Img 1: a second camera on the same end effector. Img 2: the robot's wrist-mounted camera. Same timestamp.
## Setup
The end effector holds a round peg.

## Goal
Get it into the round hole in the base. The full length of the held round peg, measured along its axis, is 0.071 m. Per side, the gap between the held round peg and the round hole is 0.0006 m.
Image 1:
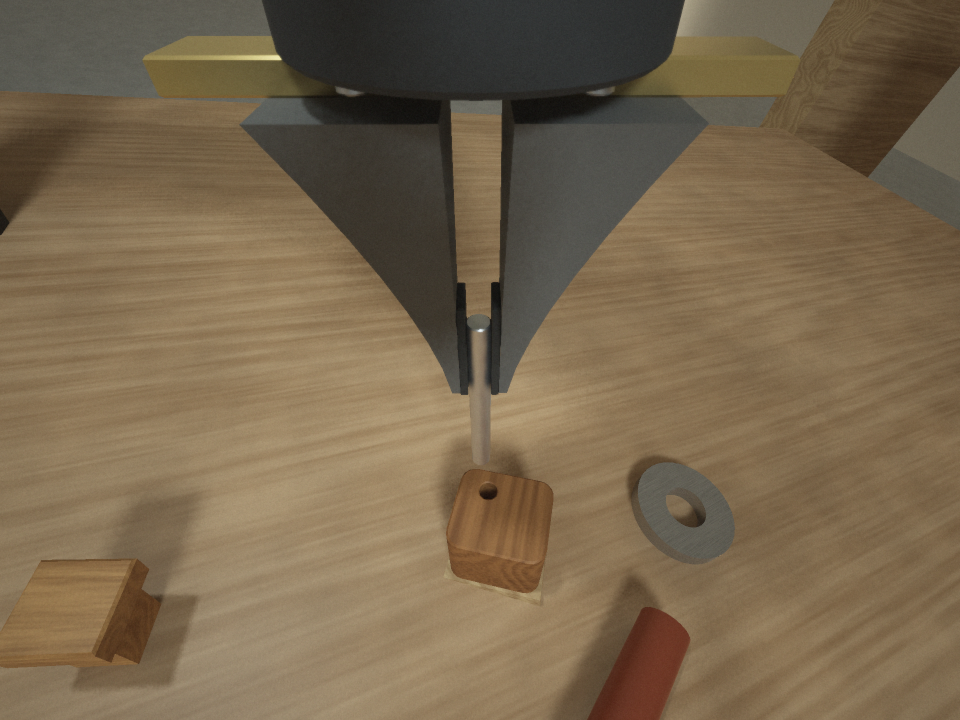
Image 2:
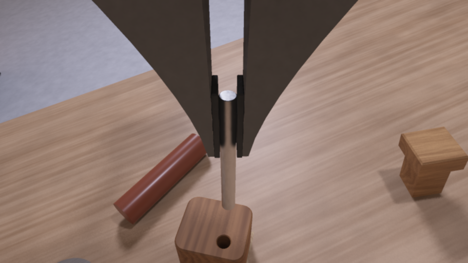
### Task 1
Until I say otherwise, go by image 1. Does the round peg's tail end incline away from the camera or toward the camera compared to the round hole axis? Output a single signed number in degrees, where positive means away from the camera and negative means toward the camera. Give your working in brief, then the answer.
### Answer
If it were straight, the round peg would be seen about 32° from end-on
It's seen about 30° from end-on
Its tail end leans 32 - 30 = 2° toward the camera, so its tip points away from the camera
=> -2

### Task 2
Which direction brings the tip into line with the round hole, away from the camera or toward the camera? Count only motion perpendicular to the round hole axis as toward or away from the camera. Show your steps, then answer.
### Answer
Image 1: tip at (481, 457), round hole at (488, 490)
Image 2: tip at (228, 204), round hole at (223, 241)
Let g be the gap along the axis, d the offset away from image 1's camera, and s the offset to the right in image 1
s ≈ -2.9 mm
In image 1 it looks 12.1 mm out along the axis: 0.47 g + 0.88 d + 0.01 s = 12.1
In image 2 it looks 18.0 mm out along the axis: 0.43 g - 0.9 d + 0.05 s = 18.0
Solving: g = 33.5 mm, d = -4.1 mm
=> Away
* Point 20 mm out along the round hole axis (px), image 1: (488, 466)
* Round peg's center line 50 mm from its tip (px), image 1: (479, 372)
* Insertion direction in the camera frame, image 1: [0.00, 0.70, 0.71]
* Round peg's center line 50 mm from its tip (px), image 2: (228, 135)
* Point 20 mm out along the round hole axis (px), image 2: (223, 224)
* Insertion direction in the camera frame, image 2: [0.00, 0.70, 0.72]
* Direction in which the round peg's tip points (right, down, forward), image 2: [-0.01, 0.73, 0.69]
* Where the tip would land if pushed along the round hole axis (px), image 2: (228, 235)
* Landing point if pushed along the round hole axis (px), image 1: (481, 499)
